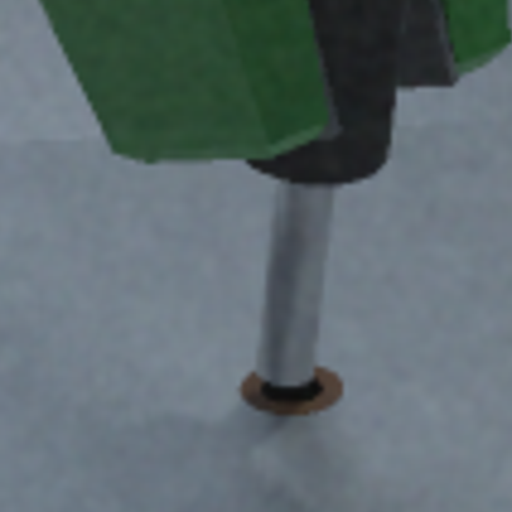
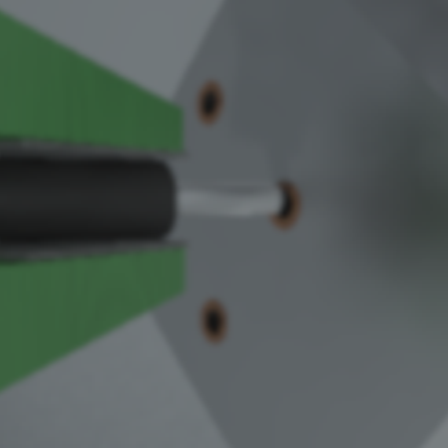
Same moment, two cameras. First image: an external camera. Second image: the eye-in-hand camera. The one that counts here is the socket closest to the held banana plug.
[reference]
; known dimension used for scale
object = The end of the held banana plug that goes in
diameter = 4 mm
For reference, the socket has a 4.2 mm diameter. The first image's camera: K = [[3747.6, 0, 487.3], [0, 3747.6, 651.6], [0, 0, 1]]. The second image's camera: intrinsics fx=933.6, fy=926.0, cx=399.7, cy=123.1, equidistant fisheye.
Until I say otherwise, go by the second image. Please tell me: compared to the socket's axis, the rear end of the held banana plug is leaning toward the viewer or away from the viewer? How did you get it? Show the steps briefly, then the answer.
If it were straight, the held banana plug would be seen about 49° from end-on
It's seen about 56° from end-on
Its rear end leans 56 - 49 = 7° away from the viewer, so its tip points toward the viewer
=> away

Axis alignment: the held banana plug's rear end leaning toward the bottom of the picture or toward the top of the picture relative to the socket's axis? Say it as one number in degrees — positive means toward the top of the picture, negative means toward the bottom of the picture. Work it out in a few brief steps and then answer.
Tip at (276, 198)
30 mm back along its center line: (72, 200)
If it were straight, that would be at (85, 190)
The difference has a component of 10.8 px toward the bottom of the picture
At about 8.36 px/mm, that's 10.8 / 8.36 = 1.3 mm
Its rear end leans asin(1.3 / 30) = 2° that way, so its tip points toward the top of the picture
=> -2
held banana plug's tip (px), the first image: (284, 377)
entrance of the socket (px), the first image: (291, 389)
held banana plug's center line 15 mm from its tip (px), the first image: (305, 185)
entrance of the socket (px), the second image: (284, 205)
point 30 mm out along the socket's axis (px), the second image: (95, 197)
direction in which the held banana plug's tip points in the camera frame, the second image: [0.75, 0.04, 0.67]
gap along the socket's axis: 1.3 mm
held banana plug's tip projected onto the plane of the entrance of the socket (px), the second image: (283, 199)
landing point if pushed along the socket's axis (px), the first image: (284, 394)
